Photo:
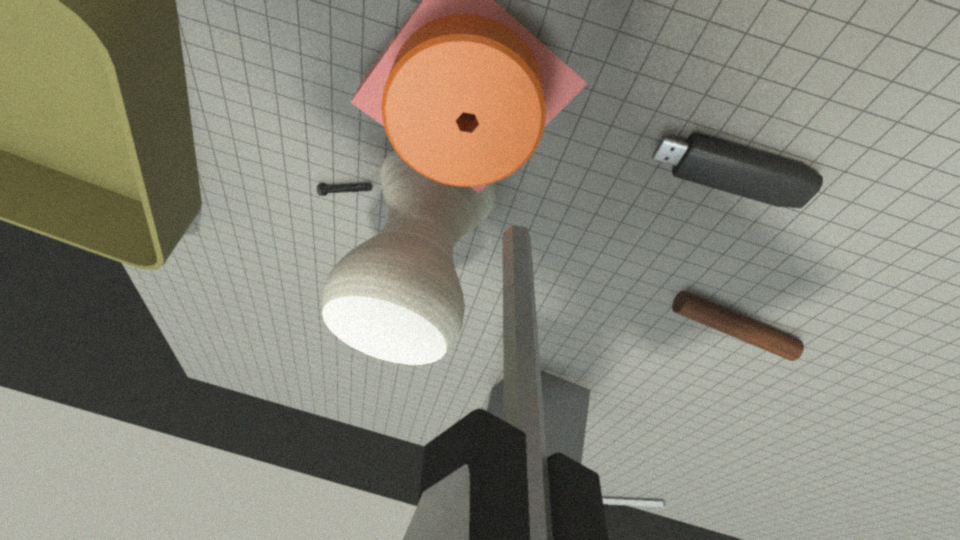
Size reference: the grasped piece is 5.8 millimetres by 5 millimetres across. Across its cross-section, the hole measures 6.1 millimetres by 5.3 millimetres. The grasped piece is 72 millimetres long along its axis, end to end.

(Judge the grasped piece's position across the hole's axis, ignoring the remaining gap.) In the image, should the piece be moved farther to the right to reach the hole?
No
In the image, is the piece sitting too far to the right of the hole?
Yes
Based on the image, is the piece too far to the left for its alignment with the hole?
No
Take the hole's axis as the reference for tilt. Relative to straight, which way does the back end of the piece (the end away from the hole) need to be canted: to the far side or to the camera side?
Far side
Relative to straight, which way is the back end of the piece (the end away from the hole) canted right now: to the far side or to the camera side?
Camera side
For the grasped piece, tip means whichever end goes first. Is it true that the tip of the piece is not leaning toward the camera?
Yes
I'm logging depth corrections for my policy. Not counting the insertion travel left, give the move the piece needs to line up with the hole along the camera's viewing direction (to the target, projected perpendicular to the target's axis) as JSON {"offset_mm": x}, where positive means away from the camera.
{"offset_mm": -2.8}
